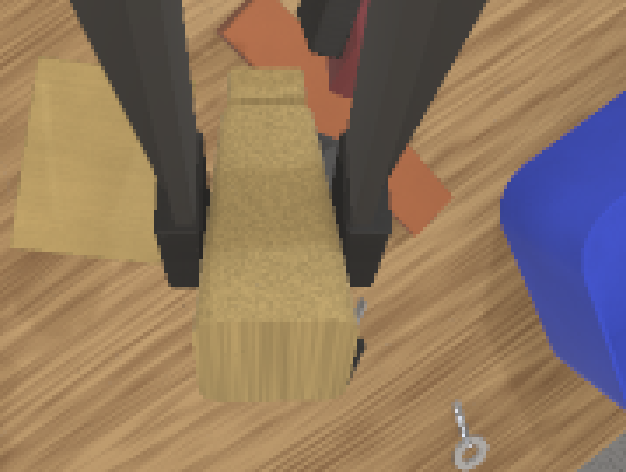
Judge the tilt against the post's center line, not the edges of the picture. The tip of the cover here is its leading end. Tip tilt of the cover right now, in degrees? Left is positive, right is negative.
+2°
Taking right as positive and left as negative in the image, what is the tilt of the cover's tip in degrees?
-2°
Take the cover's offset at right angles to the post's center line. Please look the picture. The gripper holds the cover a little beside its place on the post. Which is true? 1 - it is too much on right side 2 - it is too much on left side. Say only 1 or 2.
2
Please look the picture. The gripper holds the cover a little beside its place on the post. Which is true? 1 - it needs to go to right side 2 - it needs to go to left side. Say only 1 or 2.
1
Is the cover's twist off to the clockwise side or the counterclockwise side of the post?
counterclockwise
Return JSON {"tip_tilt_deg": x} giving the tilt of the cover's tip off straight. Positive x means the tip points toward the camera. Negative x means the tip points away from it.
{"tip_tilt_deg": -12}
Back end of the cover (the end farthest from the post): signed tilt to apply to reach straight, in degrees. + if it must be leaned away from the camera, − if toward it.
12°
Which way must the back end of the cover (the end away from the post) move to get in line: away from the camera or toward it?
Away from the camera
